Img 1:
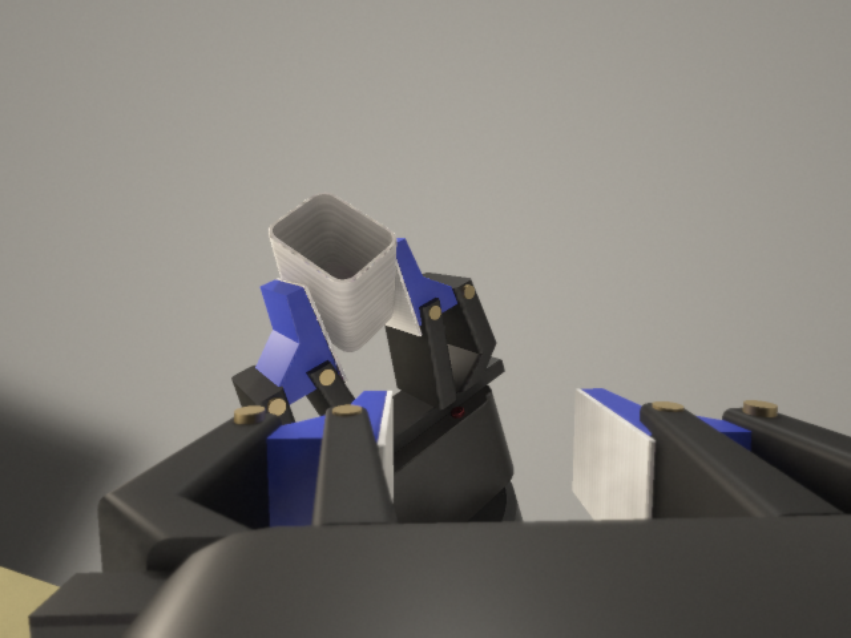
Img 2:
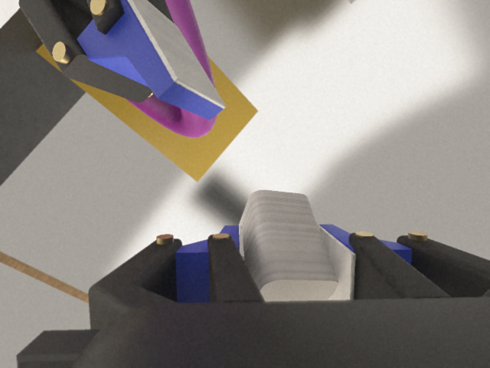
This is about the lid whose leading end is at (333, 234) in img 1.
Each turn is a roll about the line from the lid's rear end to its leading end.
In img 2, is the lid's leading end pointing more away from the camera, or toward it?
Away
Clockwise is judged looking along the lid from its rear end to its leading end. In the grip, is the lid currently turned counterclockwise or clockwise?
Clockwise
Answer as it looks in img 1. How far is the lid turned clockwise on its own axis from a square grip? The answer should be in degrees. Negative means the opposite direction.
-13
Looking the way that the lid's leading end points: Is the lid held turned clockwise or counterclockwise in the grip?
Clockwise
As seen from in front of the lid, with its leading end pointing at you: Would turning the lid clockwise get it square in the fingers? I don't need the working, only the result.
Yes
